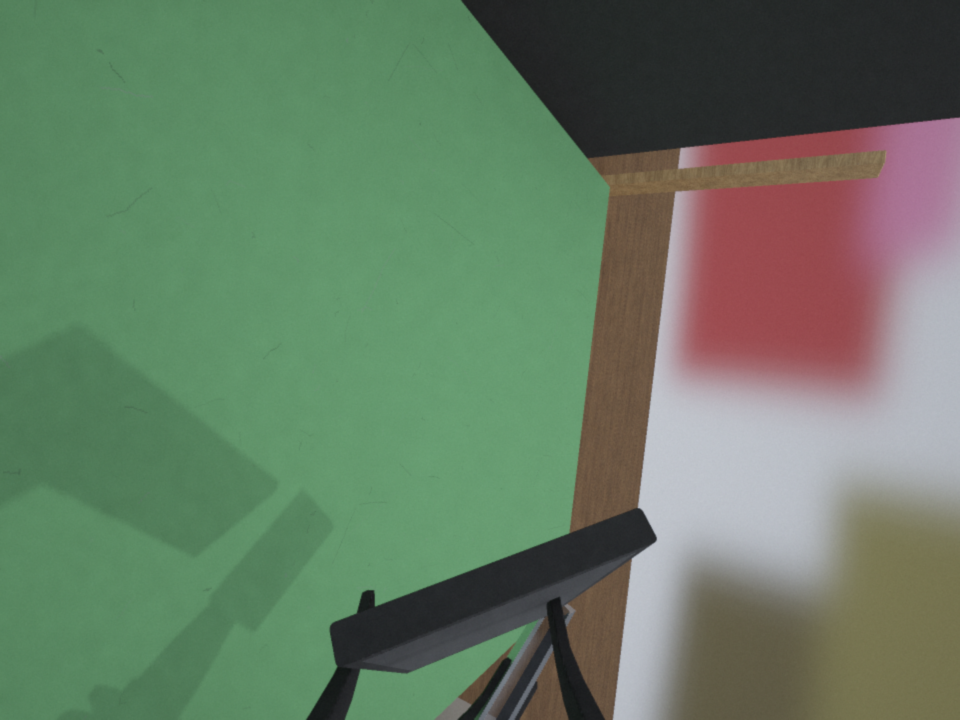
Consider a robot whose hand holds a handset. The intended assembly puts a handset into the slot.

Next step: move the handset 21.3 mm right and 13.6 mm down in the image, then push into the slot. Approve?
No. Tilt the handset's rear end 5° right and 4° up in the image, pivoting on its tip. Turn it 33° counterclockwise, as seen from its rear end. Then make that move, and push it straight in.
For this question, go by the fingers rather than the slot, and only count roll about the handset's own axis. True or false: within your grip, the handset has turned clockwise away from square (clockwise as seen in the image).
False
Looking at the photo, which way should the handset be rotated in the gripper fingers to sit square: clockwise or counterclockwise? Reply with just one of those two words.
clockwise
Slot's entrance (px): [523, 673]
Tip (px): [479, 632]
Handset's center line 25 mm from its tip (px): [481, 627]
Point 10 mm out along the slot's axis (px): [527, 670]
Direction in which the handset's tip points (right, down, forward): [-0.03, 0.53, 0.84]
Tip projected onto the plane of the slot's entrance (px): [475, 637]
